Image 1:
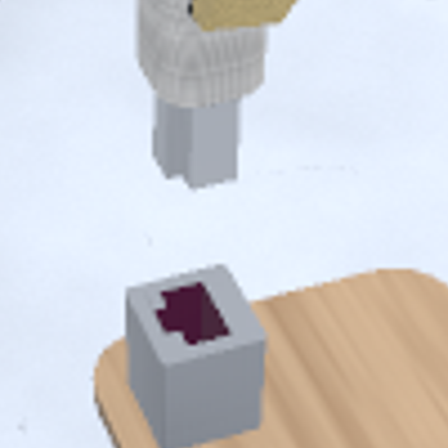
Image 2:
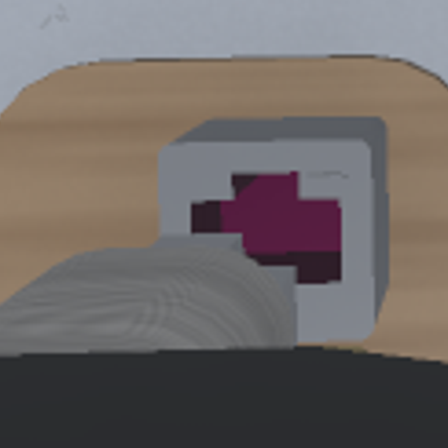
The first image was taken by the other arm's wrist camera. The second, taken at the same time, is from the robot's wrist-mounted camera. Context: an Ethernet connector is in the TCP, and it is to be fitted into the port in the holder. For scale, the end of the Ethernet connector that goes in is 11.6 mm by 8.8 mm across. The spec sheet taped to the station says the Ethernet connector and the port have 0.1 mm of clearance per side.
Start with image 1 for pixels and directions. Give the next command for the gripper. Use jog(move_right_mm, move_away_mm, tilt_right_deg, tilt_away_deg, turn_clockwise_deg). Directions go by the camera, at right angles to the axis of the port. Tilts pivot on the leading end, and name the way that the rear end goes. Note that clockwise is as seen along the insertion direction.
jog(0.1, 0.0, 0, 0, 0)
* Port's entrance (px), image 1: [195, 313]
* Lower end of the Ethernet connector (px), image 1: [197, 160]
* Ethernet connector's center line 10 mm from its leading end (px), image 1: [199, 101]
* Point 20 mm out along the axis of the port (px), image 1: [197, 211]
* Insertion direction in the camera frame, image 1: [0.04, 0.74, 0.67]
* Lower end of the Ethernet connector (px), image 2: [205, 318]
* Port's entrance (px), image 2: [266, 242]
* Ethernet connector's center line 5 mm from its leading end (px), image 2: [191, 335]
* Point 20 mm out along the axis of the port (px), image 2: [228, 291]
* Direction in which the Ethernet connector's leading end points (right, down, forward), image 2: [-0.04, -0.03, 1.00]
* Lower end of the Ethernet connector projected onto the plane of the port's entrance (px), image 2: [266, 241]
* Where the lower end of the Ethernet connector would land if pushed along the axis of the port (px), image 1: [194, 313]
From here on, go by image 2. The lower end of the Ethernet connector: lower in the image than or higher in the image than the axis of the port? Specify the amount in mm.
Higher, 0.1 mm
